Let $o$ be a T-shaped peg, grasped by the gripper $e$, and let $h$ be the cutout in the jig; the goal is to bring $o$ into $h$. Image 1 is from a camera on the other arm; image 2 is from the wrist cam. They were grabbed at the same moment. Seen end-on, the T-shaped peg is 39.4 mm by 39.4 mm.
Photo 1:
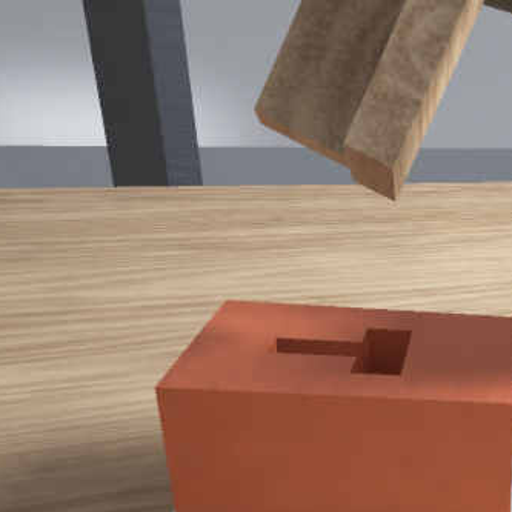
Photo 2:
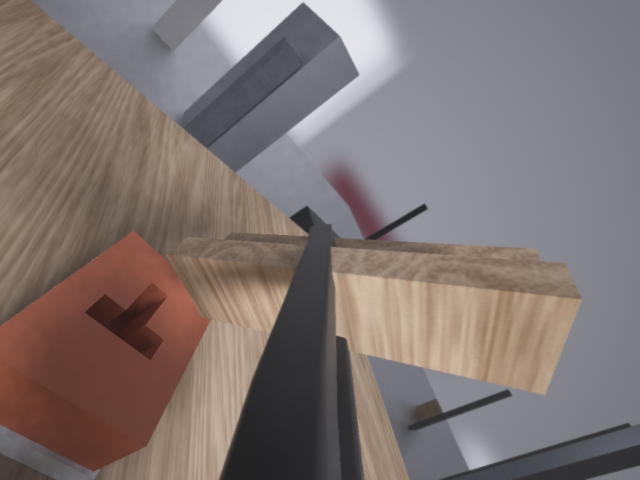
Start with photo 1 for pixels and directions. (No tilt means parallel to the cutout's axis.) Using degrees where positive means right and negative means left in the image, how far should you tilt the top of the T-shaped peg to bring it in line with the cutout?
-26°

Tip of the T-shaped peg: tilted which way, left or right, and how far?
26° to the left

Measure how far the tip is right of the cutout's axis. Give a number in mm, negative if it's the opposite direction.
0

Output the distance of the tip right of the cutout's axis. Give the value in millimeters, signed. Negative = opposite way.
0

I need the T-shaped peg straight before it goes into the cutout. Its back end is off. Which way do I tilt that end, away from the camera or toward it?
Toward the camera.
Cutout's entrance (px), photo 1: (339, 348)
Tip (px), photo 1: (326, 152)
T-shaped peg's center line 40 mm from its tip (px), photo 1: (384, 21)
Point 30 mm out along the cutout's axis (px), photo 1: (333, 250)
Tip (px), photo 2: (212, 262)
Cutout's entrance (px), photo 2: (141, 310)
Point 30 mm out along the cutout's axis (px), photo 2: (177, 286)
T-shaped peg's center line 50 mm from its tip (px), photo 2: (296, 272)
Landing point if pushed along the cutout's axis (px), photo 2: (142, 310)
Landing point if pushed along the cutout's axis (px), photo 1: (339, 348)
